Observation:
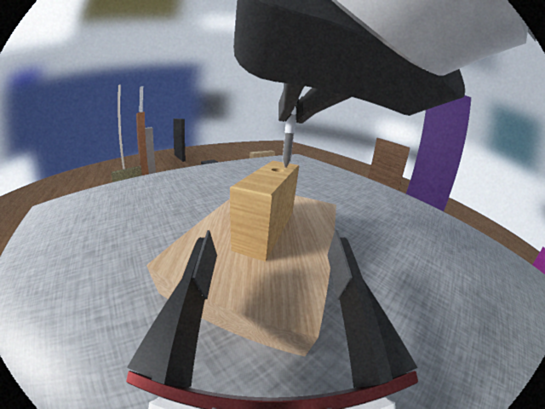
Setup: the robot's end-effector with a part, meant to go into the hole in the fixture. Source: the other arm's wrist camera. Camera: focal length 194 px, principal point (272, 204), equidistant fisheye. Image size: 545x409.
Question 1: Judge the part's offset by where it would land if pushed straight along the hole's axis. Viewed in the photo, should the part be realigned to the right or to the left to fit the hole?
Left

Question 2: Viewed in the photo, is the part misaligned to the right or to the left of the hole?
Right

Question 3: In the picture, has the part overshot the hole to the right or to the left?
It has overshot to the right.
